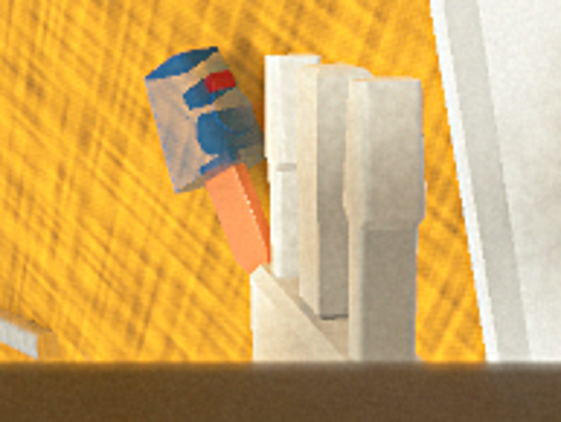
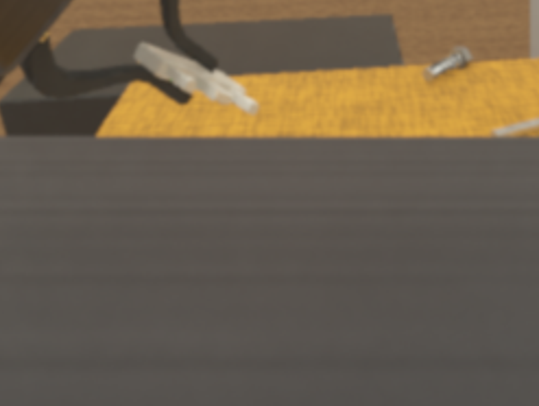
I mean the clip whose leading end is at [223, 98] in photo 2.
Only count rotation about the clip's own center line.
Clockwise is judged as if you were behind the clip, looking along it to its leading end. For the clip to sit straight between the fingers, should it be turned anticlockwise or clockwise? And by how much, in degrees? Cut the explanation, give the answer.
anticlockwise, 15.0°
